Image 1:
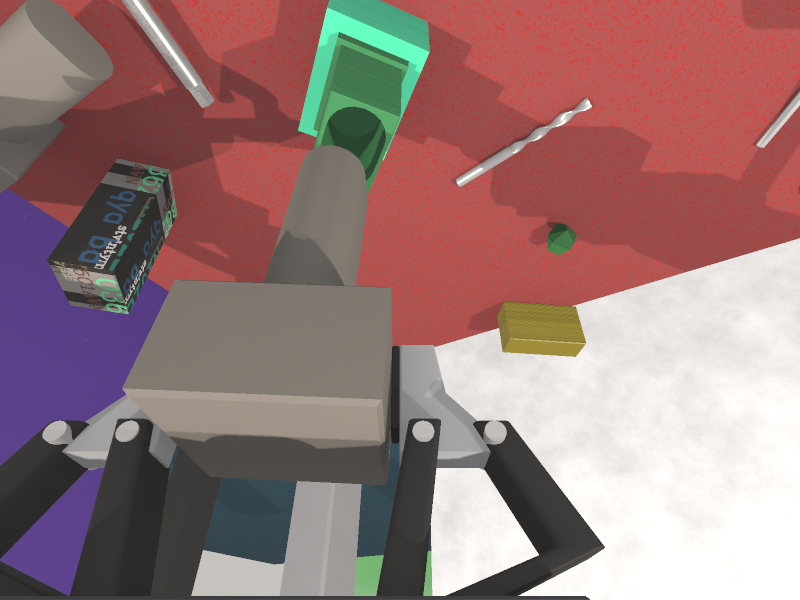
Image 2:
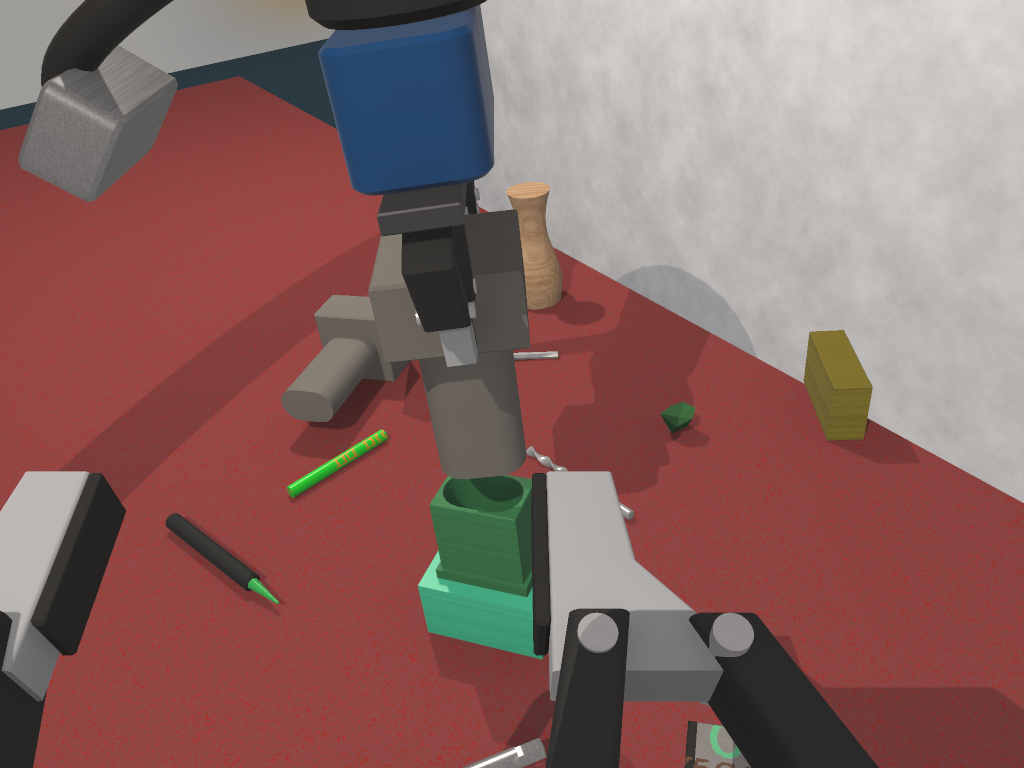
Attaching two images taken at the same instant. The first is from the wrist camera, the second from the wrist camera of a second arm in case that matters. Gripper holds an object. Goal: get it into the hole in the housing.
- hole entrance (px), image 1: (350, 149)
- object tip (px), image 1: (335, 188)
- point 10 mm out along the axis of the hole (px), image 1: (348, 165)
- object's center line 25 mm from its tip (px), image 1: (324, 238)
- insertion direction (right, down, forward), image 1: [0.02, -0.78, 0.62]
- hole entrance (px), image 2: (483, 491)
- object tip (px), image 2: (483, 458)
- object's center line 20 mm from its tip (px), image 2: (476, 418)
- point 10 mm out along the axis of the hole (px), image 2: (480, 472)
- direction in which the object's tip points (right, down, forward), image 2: [0.11, 0.81, 0.58]
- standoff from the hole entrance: 19.8 mm
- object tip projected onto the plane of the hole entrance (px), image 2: (489, 497)
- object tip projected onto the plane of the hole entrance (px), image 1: (341, 155)
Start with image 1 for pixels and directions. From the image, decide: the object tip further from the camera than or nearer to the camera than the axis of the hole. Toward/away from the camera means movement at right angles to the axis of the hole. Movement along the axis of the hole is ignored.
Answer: further
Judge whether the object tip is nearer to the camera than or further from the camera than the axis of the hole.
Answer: further
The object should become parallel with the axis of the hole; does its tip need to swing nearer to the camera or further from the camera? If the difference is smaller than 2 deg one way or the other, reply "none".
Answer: none
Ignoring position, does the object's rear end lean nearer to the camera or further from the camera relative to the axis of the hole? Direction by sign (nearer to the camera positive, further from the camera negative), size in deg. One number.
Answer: 0
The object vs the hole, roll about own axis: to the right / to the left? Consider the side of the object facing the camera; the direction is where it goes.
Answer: left
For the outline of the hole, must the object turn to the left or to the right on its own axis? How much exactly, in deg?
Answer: right, 22 deg
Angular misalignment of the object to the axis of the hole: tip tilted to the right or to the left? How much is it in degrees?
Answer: right, 2 deg
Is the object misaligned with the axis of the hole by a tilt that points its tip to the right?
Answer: yes
